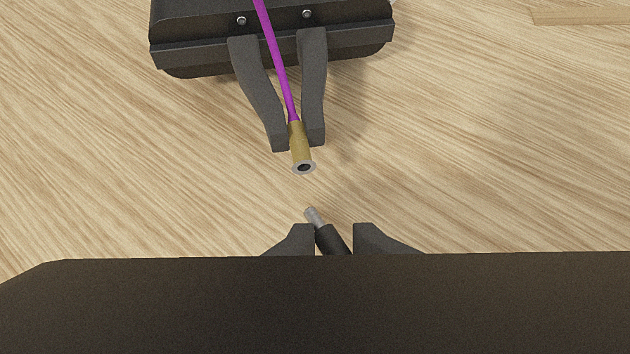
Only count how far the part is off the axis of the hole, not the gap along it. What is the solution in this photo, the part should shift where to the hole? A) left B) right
B
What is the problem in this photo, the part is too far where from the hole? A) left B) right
A
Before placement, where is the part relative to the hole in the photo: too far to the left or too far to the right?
It's too far to the left.
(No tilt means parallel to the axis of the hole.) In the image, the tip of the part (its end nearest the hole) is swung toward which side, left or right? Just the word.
left
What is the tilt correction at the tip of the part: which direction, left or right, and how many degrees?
Right, 19°
